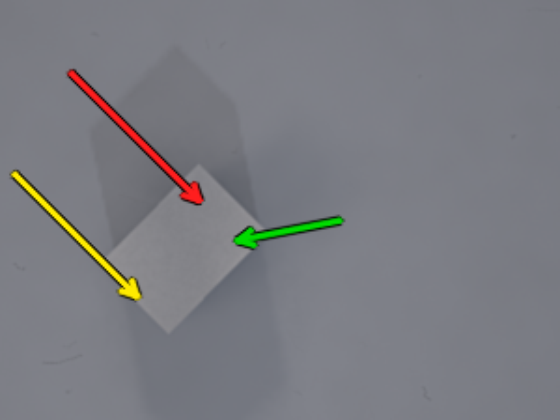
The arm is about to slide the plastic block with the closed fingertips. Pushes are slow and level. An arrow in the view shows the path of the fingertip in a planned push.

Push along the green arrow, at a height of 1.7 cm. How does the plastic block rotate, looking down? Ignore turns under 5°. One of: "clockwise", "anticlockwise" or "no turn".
no turn
